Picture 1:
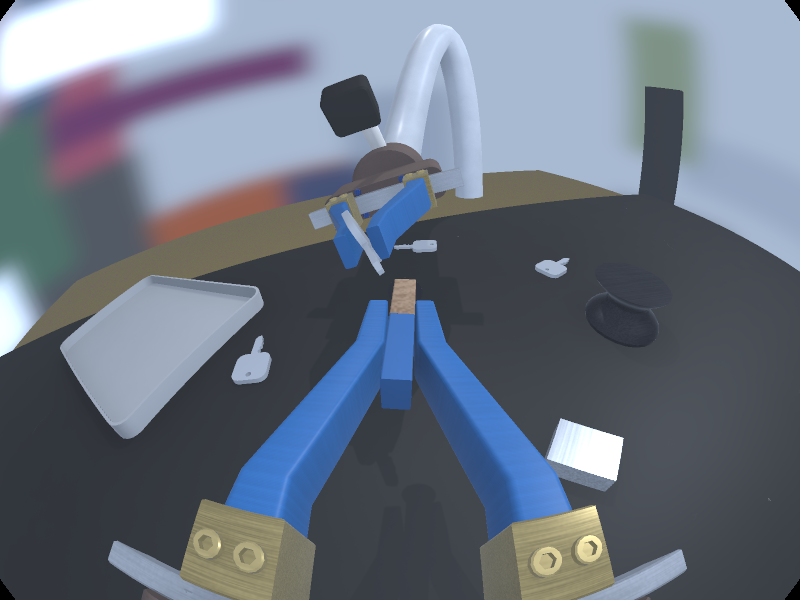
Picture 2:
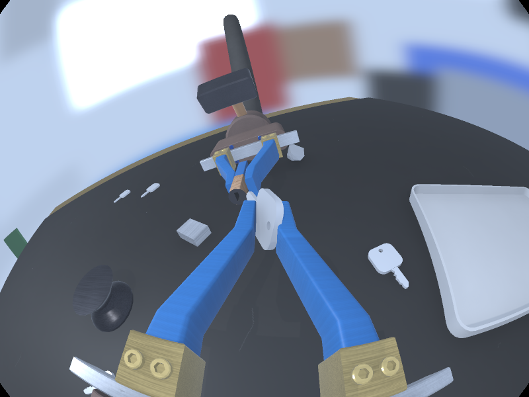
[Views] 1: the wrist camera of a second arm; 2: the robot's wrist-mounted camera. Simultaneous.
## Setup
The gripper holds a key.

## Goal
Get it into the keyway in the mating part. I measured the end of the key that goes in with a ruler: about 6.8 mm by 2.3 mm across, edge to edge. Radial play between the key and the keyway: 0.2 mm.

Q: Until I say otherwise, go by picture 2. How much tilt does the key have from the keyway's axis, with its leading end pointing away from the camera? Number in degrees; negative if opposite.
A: 16
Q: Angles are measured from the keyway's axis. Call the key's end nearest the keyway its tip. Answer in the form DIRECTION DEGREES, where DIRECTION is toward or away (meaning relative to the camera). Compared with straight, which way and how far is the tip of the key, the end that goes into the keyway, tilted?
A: away 16
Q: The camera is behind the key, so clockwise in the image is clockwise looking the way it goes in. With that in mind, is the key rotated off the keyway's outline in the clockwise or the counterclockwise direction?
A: It's rotated off in the clockwise direction.
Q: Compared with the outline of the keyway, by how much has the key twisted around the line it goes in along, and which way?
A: Clockwise, 30°.
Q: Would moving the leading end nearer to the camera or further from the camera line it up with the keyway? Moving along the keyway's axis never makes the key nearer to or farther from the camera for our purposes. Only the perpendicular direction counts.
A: further
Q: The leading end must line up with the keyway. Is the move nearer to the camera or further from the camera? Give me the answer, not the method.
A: further
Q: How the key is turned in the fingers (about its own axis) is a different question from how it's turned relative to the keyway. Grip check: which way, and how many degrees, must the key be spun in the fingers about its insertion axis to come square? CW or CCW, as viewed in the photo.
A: CCW 10°
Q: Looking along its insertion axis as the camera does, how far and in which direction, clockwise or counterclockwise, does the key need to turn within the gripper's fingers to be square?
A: It needs to turn 10° counterclockwise in the fingers.
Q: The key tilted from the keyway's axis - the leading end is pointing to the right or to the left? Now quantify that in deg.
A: 18° left
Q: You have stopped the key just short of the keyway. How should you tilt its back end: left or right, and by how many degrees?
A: Left, 18°
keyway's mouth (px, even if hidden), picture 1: (405, 292)
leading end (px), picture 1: (381, 272)
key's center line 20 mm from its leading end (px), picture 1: (368, 248)
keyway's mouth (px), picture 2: (237, 196)
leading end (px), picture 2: (248, 195)
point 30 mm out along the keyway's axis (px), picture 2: (230, 226)
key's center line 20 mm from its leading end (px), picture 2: (258, 207)
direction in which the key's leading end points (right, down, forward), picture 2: [-0.33, -0.35, 0.87]
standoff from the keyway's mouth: 8.0 mm
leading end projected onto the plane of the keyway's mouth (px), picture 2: (249, 188)
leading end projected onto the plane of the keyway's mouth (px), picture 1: (378, 282)
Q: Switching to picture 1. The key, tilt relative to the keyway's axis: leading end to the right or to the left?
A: right
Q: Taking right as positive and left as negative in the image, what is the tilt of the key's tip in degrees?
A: 24°
